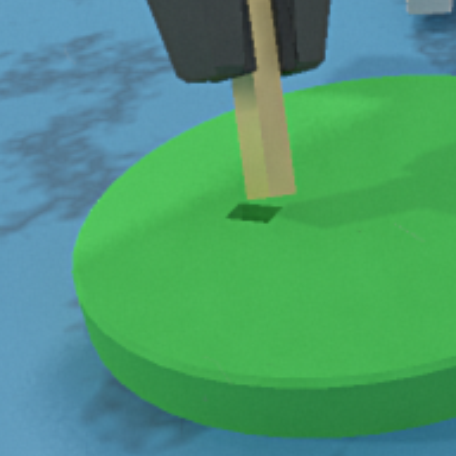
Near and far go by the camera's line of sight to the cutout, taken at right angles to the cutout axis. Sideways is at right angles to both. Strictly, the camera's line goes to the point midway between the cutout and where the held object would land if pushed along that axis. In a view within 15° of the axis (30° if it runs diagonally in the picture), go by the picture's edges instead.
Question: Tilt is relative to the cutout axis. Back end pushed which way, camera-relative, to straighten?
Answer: Toward the camera.

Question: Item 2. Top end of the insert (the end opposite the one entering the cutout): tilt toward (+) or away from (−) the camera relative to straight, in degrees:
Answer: -28.8°

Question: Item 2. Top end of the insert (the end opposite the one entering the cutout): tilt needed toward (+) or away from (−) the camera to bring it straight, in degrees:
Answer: 28.8°

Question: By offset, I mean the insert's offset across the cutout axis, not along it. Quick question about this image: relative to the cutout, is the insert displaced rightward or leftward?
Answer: It's displaced rightward.

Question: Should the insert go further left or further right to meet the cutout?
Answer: left

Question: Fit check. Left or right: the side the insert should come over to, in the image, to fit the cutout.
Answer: Left

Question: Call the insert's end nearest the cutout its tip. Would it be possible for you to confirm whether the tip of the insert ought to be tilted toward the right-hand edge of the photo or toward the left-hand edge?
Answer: It ought to be tilted toward the right-hand edge.

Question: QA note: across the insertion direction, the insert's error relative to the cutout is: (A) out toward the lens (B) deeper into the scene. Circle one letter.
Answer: A

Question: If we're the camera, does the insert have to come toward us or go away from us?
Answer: away from us
